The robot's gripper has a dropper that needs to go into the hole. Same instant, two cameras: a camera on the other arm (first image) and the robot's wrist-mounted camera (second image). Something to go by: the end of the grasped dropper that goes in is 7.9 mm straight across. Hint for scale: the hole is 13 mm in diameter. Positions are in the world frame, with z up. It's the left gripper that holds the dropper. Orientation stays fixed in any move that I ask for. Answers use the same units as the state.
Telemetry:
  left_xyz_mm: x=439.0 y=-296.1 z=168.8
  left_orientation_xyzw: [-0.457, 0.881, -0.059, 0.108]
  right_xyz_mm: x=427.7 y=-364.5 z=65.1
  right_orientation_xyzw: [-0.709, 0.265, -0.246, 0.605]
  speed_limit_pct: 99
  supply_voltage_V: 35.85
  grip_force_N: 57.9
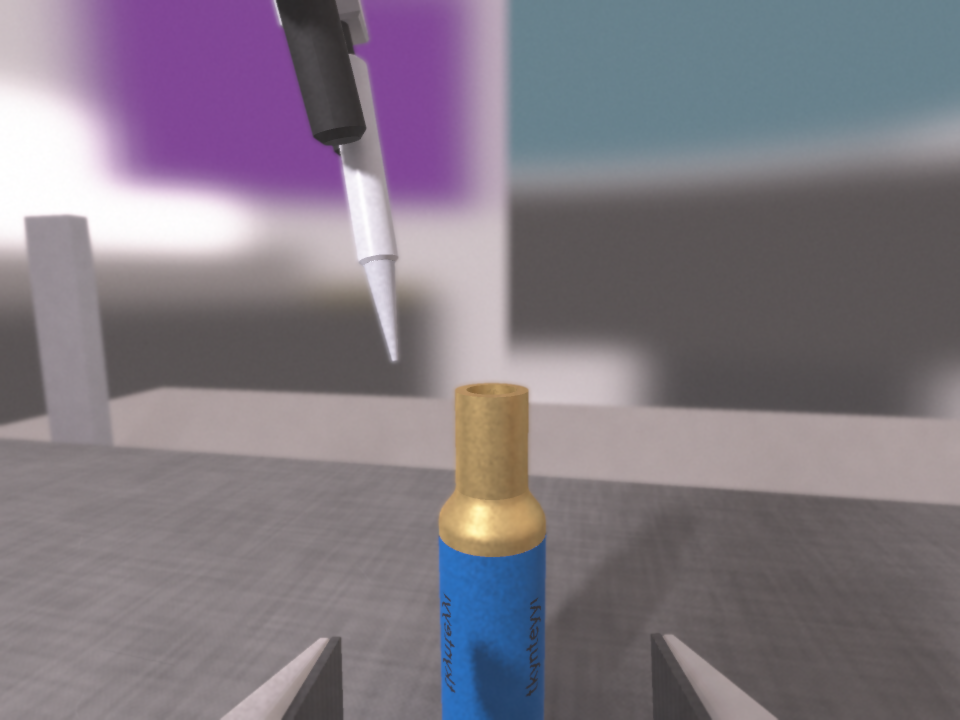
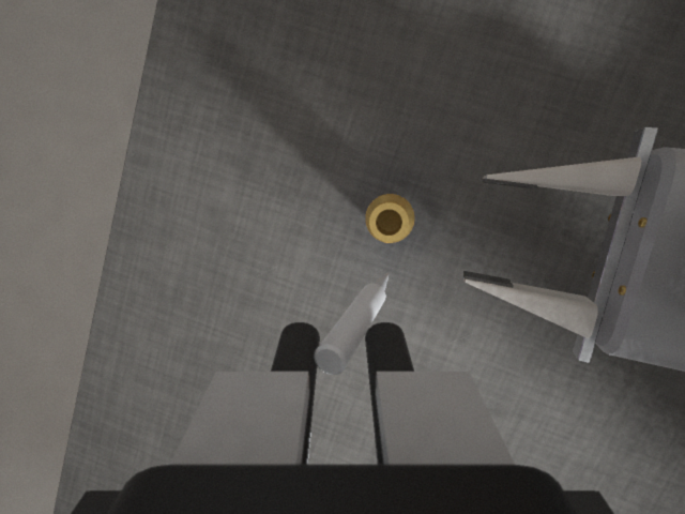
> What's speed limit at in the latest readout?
99%
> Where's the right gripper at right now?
x=427.7 y=-364.5 z=65.1
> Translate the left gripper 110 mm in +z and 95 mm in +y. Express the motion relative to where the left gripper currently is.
x=0.0 y=95.0 z=110.0
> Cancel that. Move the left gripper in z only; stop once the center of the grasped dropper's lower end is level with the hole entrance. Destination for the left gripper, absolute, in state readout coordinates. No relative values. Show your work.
Now at x=439.0 y=-296.1 z=168.8
Move by x=0.0 y=0.0 z=-8.0
x: 439.0 + 0.0 = 439.0
y: -296.1 + 0.0 = -296.1
z: 168.8 - 8.0 = 160.8
Answer: x=439.0 y=-296.1 z=160.8
